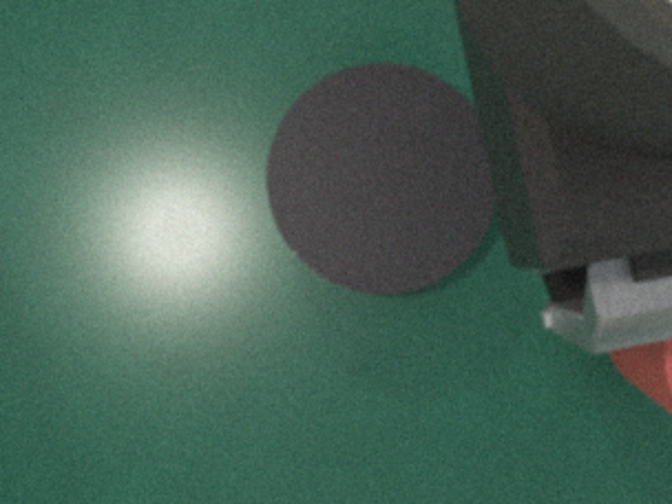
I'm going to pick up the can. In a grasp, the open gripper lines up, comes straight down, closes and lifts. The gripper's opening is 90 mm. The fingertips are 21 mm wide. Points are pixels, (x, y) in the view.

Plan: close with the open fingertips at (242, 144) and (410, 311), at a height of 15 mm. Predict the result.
It's held firmly, and lifts cleanly.
